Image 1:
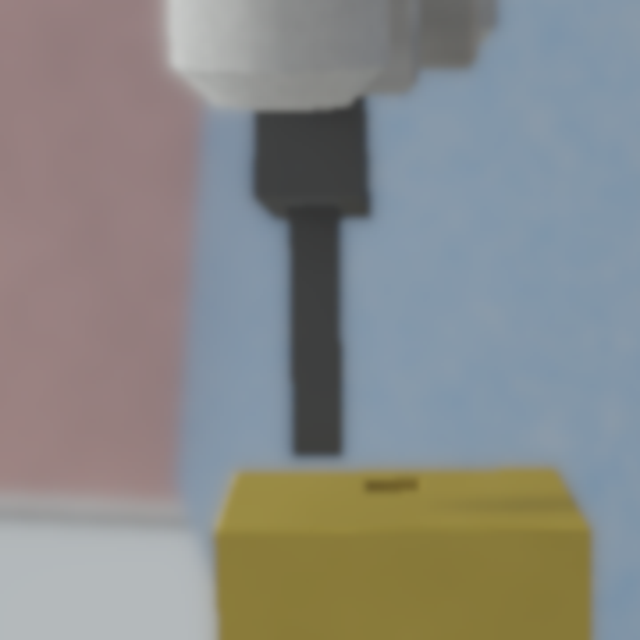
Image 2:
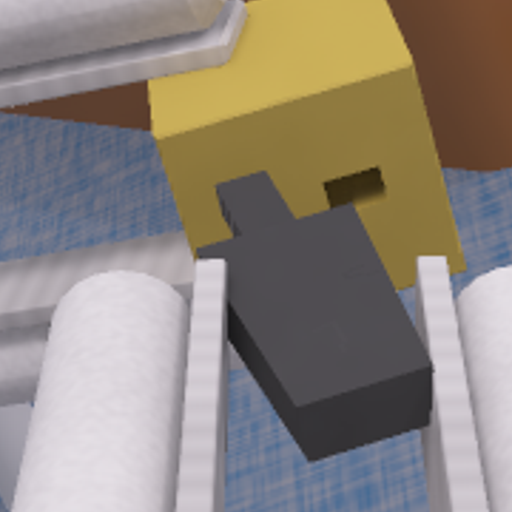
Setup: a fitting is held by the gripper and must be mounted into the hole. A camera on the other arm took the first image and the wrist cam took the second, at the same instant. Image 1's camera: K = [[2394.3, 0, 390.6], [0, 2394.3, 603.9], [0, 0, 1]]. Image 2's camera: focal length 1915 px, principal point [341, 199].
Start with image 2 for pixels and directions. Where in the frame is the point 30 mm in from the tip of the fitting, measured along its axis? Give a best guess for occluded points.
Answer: [345, 369]
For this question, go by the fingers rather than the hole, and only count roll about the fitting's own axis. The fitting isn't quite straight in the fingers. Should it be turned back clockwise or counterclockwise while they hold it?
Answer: It should be turned back clockwise, 11 degrees.
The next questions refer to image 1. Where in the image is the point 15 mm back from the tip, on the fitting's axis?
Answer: [314, 166]
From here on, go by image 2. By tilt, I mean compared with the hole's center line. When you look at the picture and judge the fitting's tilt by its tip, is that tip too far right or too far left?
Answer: The tip is too far left.
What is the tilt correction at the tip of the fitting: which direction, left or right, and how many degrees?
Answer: Right, 8°
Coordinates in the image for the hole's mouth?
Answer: [355, 191]
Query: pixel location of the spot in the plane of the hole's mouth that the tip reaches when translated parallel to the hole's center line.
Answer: [240, 176]
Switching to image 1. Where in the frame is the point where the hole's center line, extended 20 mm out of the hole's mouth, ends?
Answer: [389, 117]
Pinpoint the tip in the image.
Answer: [318, 458]
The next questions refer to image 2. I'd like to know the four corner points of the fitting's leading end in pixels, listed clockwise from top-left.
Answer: [214, 183], [265, 169], [271, 198], [221, 213]
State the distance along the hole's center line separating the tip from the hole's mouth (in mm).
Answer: 2.7 mm
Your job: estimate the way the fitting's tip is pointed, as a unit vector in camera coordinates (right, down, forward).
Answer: [-0.26, -0.38, 0.89]
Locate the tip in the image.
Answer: [243, 191]
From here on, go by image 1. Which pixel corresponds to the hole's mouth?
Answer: [393, 485]
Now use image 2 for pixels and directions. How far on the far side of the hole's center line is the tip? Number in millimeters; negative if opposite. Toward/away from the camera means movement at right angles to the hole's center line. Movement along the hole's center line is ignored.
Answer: -3.7
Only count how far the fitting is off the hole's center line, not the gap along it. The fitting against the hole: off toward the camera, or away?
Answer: toward the camera
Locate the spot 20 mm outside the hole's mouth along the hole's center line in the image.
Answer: [393, 310]
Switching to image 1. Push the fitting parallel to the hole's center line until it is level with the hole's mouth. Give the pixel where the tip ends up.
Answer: [318, 510]
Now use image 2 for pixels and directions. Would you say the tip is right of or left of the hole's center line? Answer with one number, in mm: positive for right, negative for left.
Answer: -8.5
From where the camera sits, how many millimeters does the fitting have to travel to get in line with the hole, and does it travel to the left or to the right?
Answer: 8.5 mm, to the right
